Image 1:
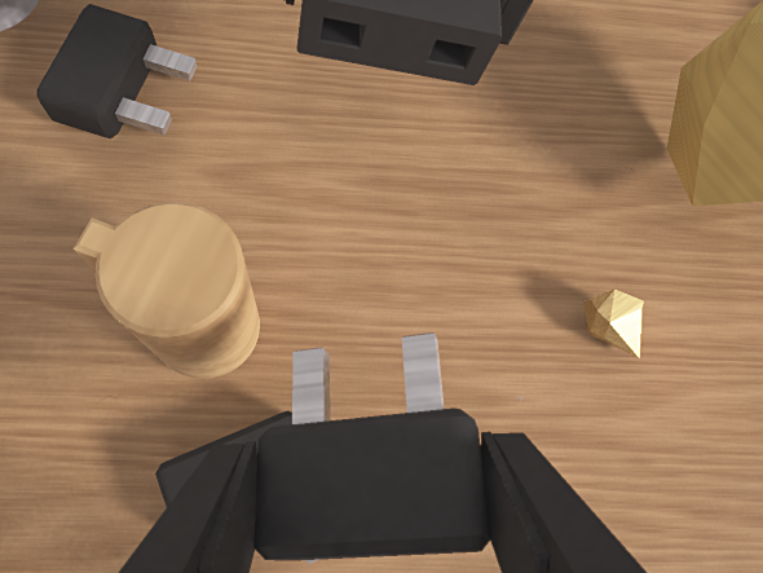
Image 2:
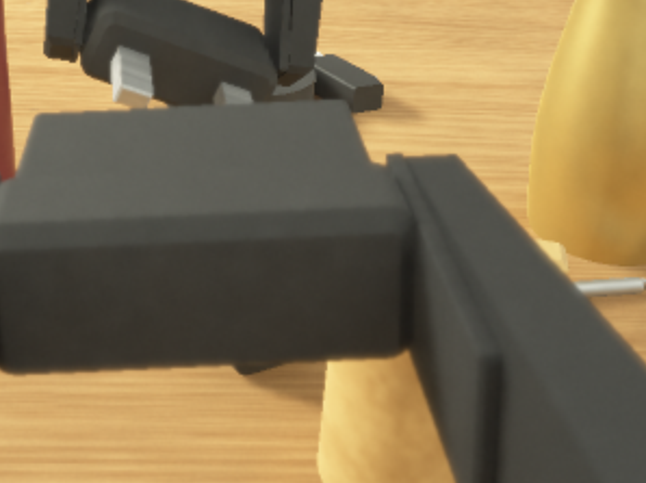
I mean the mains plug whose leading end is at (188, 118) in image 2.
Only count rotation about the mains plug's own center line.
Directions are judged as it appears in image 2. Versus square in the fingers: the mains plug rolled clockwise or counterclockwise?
Clockwise
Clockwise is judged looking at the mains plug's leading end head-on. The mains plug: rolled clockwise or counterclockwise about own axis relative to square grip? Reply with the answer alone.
Clockwise
